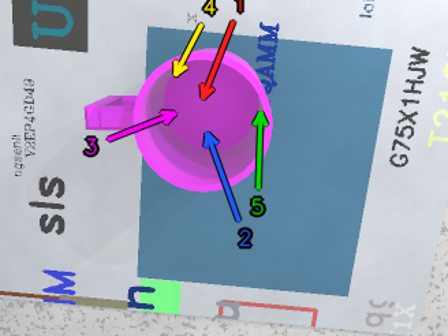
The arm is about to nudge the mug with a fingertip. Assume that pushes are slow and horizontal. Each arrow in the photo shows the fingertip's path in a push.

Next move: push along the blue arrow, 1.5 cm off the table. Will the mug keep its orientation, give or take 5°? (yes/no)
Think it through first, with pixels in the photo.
The push goes from (238, 220) to (207, 134).
In the photo, it goes mostly up.
The center of mass is at (197, 110). Projected to the push's height, it's at (200, 105).
The push's line passes through the center of mass.
Pushing up, through the center of mass, slides it with almost no turn.
Answer: yes
